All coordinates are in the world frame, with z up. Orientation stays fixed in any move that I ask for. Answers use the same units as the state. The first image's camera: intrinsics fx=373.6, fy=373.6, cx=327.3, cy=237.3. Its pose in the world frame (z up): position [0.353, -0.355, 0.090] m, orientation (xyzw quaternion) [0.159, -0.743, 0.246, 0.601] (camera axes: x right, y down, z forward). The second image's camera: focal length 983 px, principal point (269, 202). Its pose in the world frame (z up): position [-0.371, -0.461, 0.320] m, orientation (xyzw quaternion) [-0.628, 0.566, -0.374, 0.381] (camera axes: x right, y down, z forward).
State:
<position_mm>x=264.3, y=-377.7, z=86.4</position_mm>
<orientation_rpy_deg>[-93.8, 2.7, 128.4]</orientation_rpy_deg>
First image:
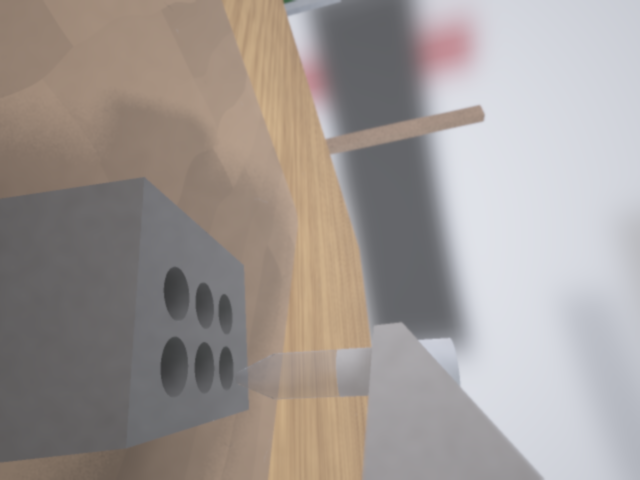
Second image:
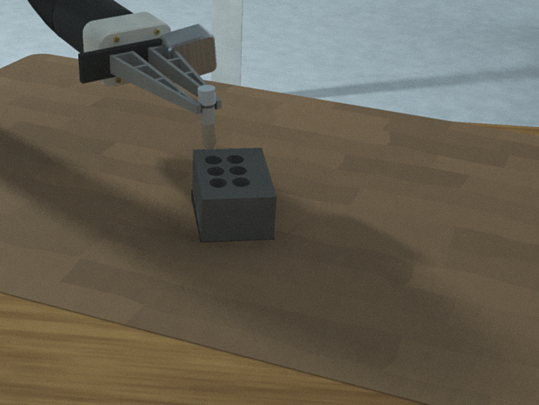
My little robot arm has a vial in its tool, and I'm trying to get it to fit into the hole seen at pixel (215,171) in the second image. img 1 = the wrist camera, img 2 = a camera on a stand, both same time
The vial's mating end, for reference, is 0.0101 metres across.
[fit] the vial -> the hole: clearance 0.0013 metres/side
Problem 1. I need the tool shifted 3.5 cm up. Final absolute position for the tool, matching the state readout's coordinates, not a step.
x=264.3, y=-377.7, z=121.4
